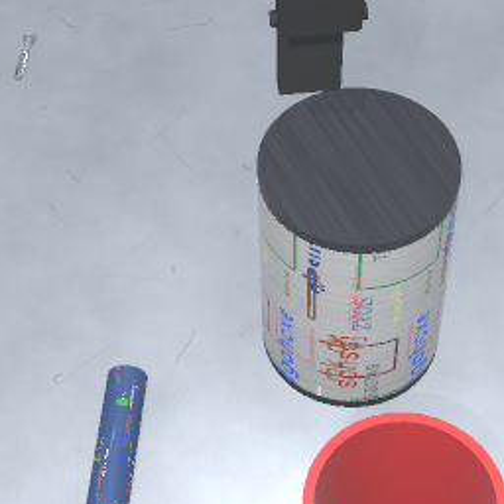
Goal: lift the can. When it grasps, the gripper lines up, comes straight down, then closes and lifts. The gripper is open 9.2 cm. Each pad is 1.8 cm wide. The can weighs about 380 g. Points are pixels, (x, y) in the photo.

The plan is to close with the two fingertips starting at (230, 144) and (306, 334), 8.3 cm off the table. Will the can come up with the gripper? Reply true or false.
false
